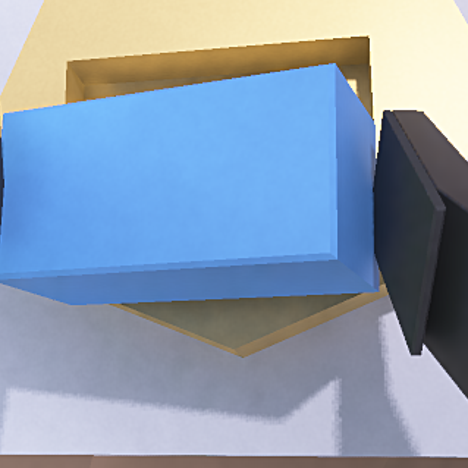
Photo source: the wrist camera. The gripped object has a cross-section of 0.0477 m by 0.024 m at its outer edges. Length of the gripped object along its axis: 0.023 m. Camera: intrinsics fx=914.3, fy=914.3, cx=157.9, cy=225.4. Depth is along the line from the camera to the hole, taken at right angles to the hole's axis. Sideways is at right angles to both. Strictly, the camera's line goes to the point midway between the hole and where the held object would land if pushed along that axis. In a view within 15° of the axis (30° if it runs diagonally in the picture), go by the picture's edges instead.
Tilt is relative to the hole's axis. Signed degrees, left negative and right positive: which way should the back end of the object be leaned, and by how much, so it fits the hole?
+12°

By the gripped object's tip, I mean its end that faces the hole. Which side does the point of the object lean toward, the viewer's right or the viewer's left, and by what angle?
The viewer's right, 12°

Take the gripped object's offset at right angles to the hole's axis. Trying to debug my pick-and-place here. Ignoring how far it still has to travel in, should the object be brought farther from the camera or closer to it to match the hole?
Farther

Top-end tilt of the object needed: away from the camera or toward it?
The top end needs tilting 6° toward the camera.

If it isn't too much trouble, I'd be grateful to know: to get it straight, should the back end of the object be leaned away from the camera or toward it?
Toward

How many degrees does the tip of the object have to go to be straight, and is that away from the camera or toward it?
6°, away from the camera

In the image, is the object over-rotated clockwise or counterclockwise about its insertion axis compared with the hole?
clockwise

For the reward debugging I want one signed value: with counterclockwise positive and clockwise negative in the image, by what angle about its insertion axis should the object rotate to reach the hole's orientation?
2°
